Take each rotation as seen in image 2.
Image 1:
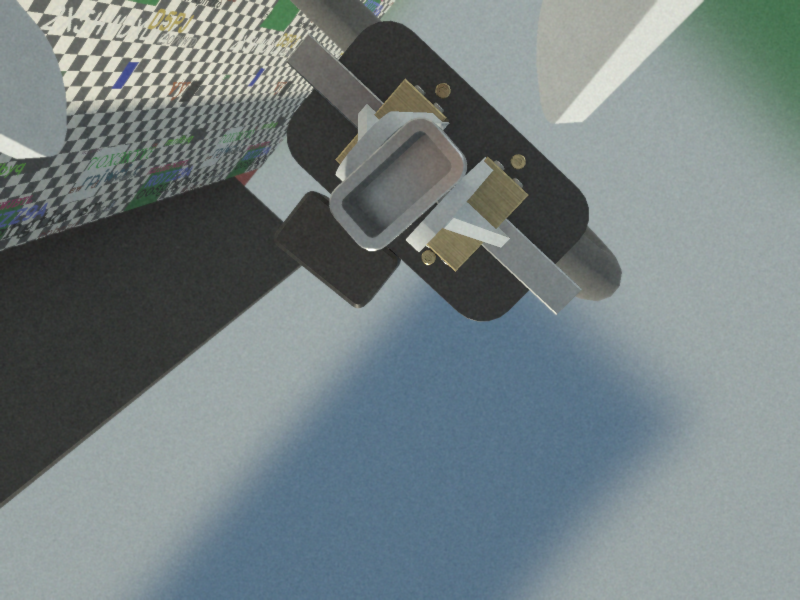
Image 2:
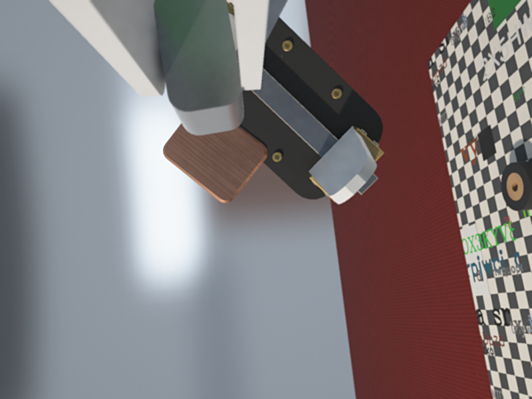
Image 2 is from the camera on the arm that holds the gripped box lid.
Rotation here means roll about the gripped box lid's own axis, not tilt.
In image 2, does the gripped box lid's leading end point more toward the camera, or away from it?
Away

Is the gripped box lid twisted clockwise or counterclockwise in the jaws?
Counterclockwise

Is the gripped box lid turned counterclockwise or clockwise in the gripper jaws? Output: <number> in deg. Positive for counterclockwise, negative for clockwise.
6.0
